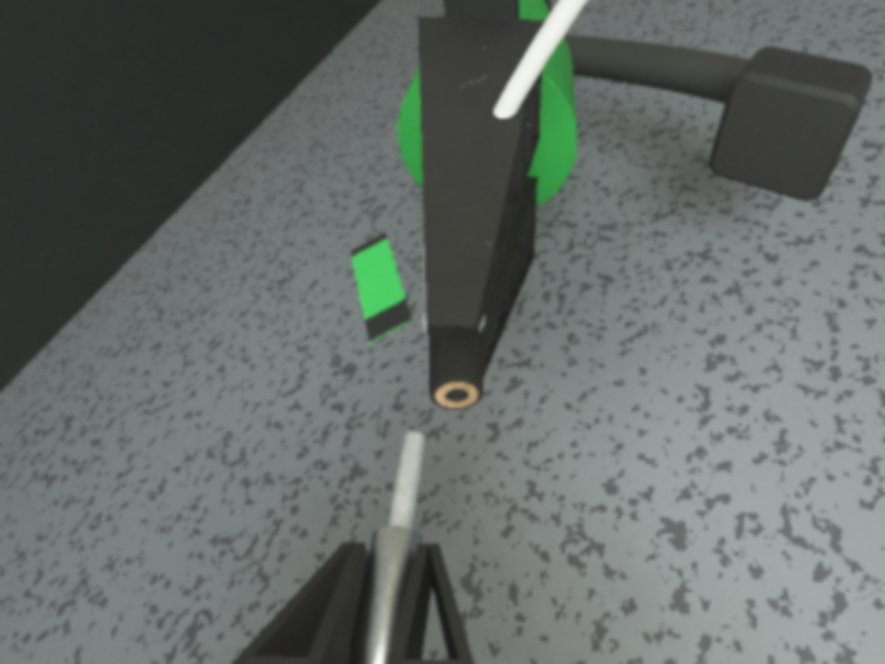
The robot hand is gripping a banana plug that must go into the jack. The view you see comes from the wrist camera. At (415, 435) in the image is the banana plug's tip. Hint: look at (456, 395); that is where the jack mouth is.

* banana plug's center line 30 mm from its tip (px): (383, 622)
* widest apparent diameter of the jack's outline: 24 px
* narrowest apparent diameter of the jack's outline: 14 px
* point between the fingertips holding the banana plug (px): (394, 564)
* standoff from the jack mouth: 8 mm
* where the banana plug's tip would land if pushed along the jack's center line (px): (415, 398)
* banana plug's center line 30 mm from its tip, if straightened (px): (412, 620)
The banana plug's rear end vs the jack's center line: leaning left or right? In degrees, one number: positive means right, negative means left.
-8
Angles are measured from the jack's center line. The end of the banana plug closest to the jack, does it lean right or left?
It leans right.
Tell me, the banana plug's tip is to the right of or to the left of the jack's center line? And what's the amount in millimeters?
left, 8 mm
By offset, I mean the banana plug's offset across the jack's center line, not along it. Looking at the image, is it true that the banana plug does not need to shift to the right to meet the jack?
No
